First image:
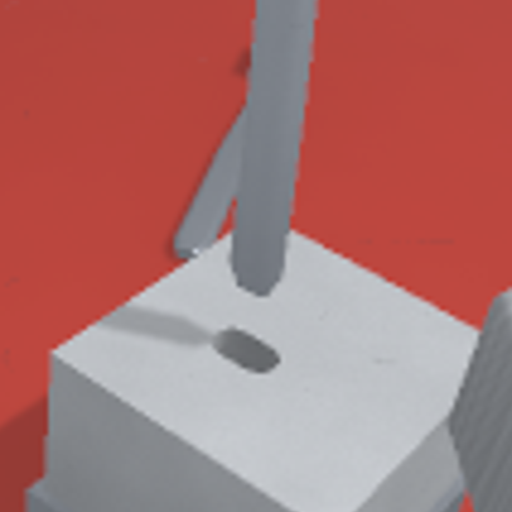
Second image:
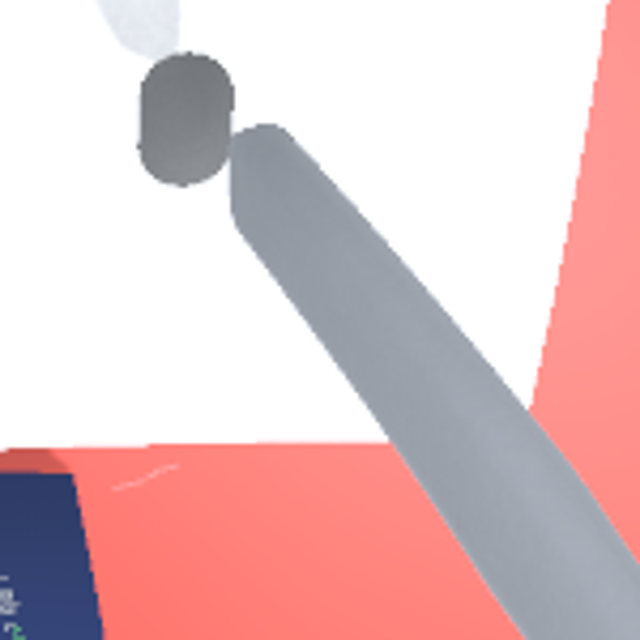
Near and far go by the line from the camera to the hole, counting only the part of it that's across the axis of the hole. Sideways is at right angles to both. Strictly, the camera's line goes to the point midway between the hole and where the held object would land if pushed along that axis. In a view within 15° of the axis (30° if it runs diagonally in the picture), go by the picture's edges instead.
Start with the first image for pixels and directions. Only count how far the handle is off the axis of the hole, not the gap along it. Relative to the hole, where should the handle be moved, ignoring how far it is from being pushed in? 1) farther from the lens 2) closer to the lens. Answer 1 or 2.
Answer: 2

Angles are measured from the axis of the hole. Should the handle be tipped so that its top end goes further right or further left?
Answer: right

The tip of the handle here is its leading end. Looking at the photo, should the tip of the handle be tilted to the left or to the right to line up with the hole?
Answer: To the left.

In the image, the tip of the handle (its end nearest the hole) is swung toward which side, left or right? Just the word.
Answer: right

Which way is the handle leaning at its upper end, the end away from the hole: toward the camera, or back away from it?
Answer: Back away from it

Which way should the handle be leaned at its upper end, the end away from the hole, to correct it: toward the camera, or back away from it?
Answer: Toward the camera

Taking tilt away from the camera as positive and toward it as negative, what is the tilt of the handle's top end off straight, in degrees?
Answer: +9°
